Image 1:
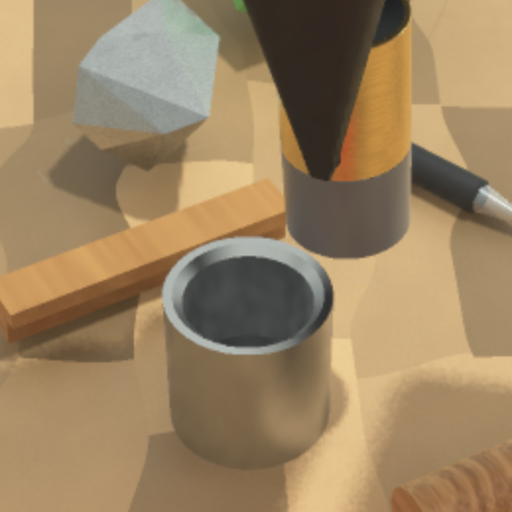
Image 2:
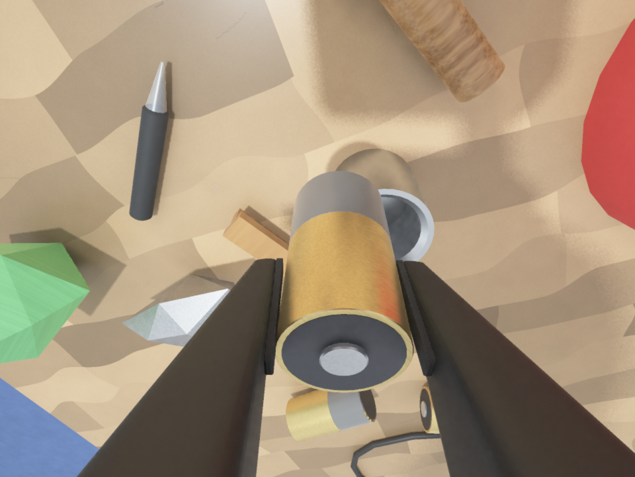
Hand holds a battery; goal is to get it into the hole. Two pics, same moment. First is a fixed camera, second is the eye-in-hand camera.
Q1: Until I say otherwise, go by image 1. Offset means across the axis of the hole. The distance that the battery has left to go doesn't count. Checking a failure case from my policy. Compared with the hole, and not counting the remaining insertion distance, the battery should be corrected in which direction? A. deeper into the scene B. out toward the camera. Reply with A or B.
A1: B

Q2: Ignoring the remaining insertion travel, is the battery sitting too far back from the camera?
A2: Yes.

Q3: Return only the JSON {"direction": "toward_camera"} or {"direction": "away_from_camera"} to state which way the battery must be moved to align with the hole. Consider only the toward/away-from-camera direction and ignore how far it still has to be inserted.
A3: {"direction": "toward_camera"}

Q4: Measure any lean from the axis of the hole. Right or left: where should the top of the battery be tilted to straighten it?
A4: right

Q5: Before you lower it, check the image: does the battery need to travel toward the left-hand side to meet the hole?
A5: Yes

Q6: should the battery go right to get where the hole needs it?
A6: no

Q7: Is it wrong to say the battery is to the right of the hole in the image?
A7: No
